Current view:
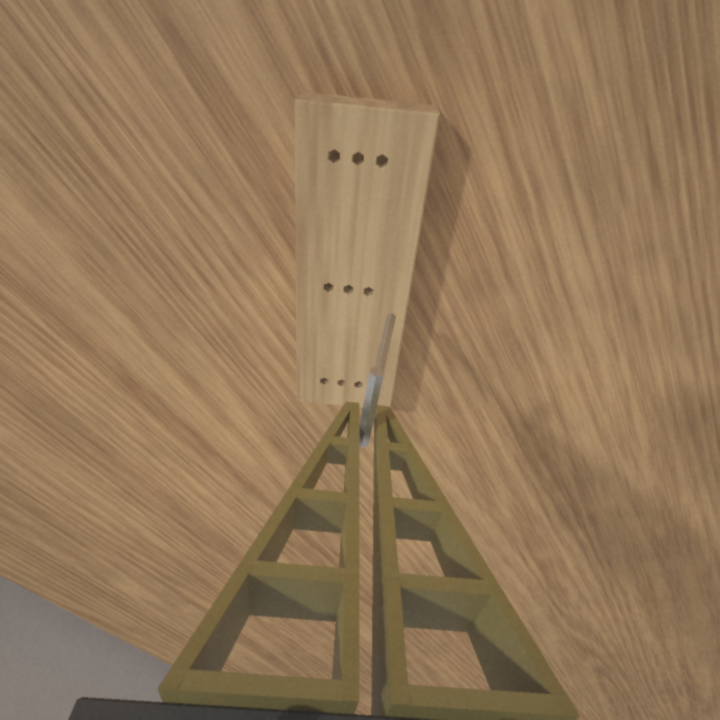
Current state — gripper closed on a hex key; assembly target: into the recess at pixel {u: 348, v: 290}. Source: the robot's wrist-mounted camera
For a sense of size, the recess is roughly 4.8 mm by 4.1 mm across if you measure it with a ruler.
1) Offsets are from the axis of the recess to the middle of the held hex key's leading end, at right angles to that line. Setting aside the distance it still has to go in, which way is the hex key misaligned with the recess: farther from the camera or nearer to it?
Farther

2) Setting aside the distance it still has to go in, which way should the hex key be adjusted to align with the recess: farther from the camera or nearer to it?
Nearer

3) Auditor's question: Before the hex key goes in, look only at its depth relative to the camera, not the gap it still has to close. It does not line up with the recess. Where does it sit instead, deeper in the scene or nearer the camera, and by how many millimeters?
Deeper in the scene, 4.4 mm

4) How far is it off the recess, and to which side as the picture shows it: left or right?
19.3 mm to the right

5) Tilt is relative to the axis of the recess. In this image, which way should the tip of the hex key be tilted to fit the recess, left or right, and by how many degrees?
Left, 6 degrees

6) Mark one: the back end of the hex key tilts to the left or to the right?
left

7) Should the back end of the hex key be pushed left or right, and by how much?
Right, 6°
